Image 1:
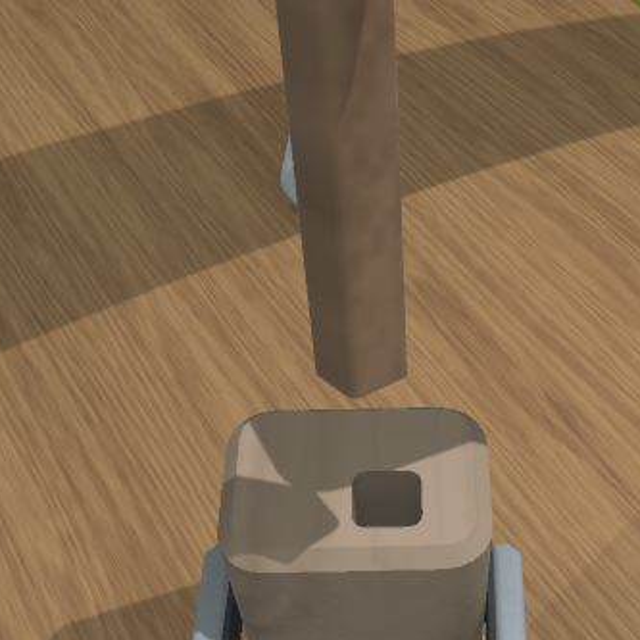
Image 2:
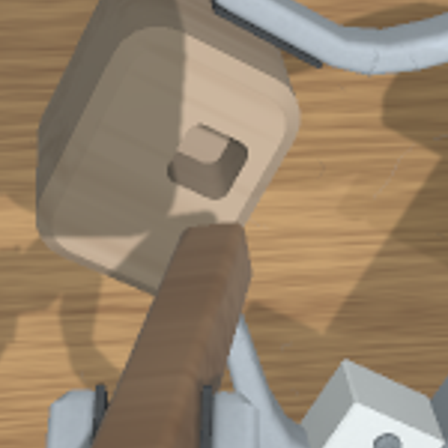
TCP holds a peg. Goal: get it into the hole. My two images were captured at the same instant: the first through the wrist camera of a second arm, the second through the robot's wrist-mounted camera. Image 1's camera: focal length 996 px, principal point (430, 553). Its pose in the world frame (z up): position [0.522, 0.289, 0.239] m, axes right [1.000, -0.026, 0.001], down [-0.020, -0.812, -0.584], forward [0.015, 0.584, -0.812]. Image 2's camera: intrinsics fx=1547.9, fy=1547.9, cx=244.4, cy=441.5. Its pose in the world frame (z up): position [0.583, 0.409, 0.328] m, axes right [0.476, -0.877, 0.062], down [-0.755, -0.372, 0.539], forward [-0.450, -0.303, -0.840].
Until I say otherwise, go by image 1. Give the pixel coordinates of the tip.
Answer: (361, 372)

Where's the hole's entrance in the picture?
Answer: (386, 498)

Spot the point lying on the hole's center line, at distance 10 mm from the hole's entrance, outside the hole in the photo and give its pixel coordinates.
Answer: (383, 447)

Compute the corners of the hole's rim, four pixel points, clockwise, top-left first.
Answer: (352, 471), (421, 470), (422, 526), (351, 528)

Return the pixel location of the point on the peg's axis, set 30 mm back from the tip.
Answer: (339, 69)

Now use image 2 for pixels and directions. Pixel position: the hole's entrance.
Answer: (207, 162)

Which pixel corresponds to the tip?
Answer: (216, 255)

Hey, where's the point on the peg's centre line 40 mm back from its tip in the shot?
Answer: (162, 409)

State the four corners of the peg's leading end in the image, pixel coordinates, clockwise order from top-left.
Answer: (178, 228), (242, 220), (254, 281), (190, 289)

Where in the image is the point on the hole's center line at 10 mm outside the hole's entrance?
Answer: (214, 196)

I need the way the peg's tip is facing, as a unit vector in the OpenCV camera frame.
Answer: [0.11, -0.47, 0.88]

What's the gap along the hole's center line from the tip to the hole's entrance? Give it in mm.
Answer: 22.5 mm

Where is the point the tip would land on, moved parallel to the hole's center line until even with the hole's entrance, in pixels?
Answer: (201, 175)

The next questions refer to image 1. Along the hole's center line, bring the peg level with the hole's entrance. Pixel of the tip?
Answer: (371, 499)

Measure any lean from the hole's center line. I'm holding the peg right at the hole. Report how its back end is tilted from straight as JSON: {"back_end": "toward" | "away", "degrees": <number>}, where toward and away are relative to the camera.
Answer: {"back_end": "away", "degrees": 14}

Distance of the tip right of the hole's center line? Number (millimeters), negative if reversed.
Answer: -1.9

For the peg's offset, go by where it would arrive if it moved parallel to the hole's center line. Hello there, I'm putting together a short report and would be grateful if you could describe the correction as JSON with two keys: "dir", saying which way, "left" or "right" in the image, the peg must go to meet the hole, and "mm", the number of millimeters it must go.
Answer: {"dir": "right", "mm": 1.9}
